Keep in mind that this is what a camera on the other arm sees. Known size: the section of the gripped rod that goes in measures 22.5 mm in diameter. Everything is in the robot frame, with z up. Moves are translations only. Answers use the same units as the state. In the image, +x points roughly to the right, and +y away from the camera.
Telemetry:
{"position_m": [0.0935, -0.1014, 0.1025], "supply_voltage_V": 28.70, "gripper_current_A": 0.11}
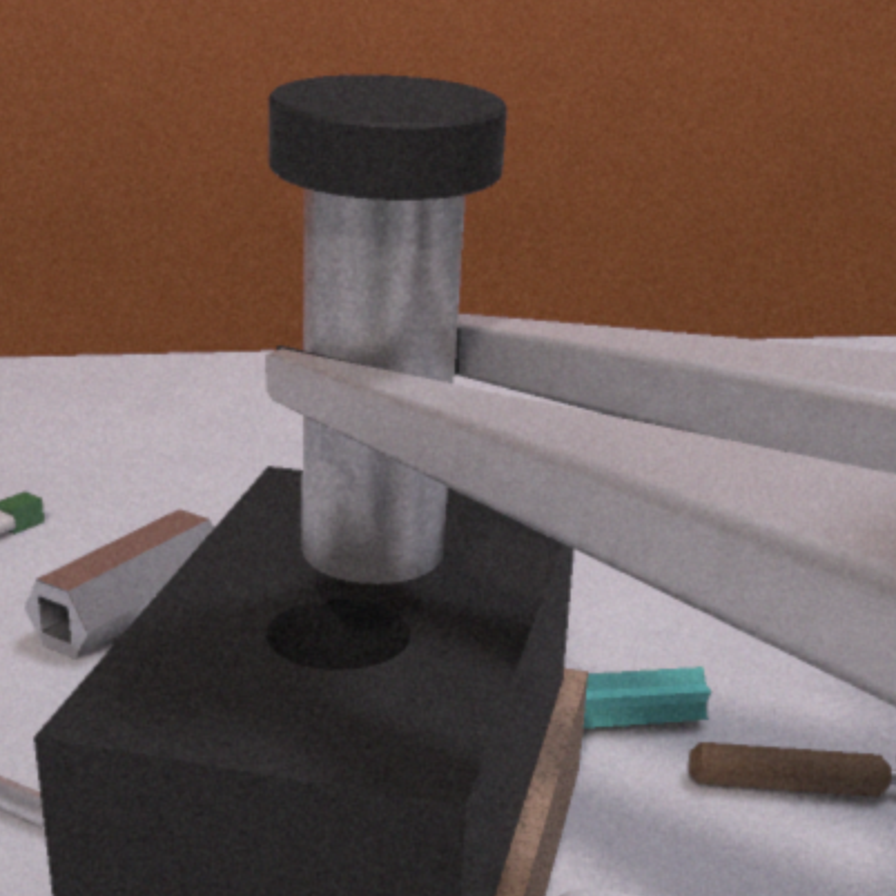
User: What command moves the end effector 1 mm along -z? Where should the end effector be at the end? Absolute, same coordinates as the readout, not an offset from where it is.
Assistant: [0.0935, -0.1014, 0.1015]
